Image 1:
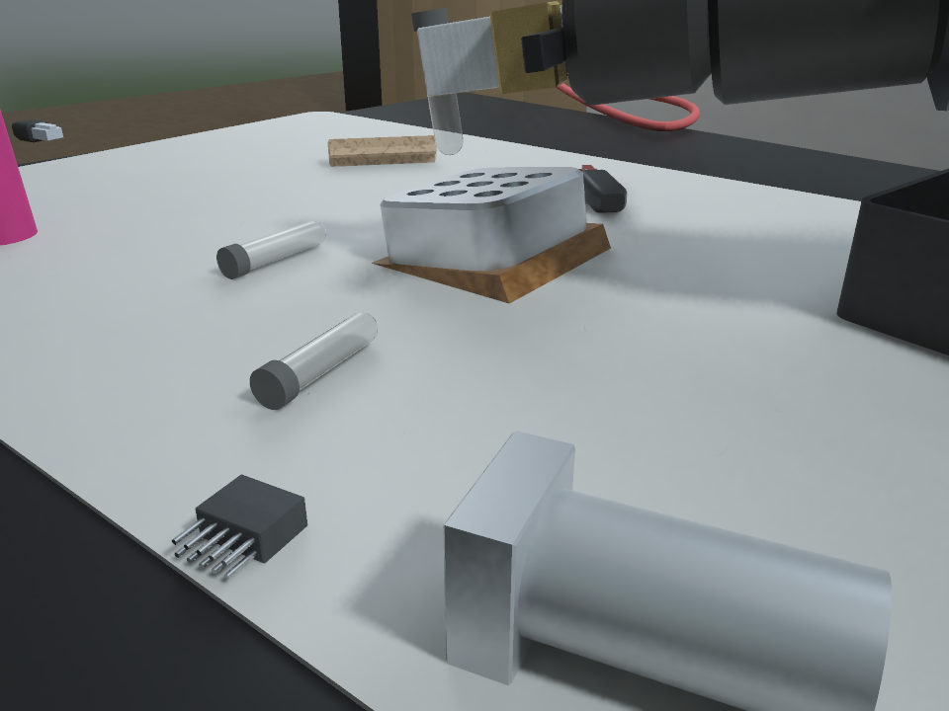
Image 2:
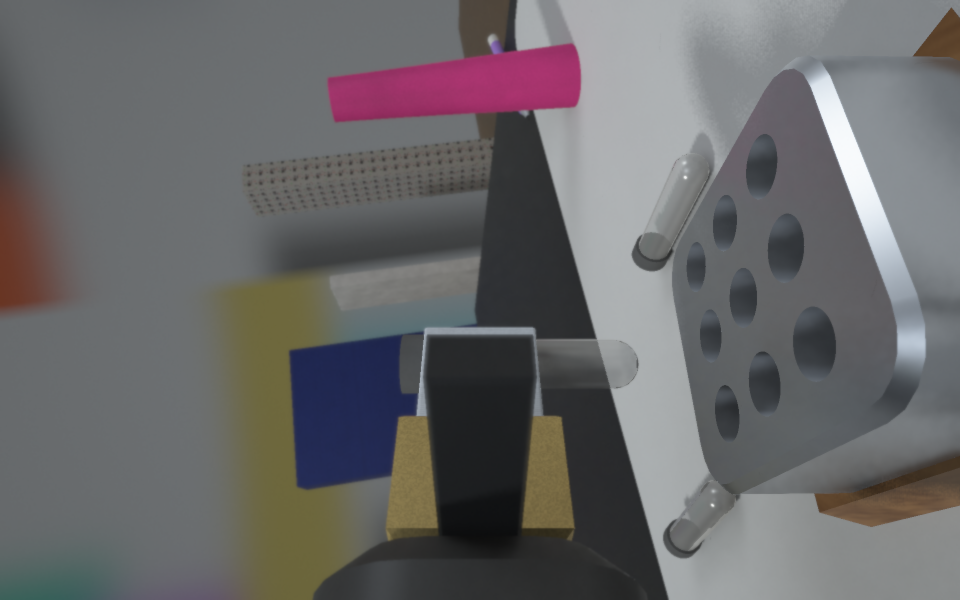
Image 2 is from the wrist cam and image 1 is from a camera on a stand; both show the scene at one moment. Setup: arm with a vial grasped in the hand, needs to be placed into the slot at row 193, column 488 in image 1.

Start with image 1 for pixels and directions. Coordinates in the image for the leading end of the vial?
(451,154)
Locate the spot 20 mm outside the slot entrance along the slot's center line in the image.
(482,140)
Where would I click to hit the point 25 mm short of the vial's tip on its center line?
(440,86)
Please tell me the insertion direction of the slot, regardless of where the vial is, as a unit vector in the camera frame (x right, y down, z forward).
[0.12, 0.92, 0.37]
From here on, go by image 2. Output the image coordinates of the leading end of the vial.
(637,364)
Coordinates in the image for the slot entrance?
(726,413)
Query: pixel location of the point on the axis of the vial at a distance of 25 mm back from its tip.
(523,364)
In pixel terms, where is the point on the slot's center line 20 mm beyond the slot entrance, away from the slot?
(629,414)
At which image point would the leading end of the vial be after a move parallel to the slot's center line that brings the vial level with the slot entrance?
(708,363)
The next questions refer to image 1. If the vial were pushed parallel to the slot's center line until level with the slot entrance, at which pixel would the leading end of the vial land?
(456,195)
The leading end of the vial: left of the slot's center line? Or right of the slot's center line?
Left
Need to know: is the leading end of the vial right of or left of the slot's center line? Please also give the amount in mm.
Left, 12.2 mm
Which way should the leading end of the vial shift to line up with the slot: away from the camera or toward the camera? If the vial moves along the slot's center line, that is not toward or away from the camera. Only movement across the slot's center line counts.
Toward
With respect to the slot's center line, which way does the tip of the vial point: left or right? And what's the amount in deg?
Right, 1.6°
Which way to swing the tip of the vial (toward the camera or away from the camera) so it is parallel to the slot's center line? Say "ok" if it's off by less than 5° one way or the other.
ok
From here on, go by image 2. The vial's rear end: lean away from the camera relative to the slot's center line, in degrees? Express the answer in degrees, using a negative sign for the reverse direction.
1.7
